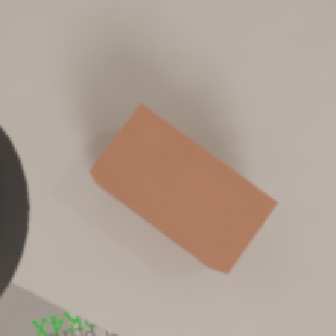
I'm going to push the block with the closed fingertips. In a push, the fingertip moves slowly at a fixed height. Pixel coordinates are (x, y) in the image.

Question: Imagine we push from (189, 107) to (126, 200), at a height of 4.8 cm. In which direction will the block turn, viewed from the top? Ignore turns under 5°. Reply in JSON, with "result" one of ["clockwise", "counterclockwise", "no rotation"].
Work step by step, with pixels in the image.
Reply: In the image, it goes mostly down.
The center of mass is at (177, 192). Projected to the push's height, it's at (181, 189).
The push's line passes left of the center of mass.
Pushing down, left of the center of mass, turns it counterclockwise.
Answer: {"result": "counterclockwise"}
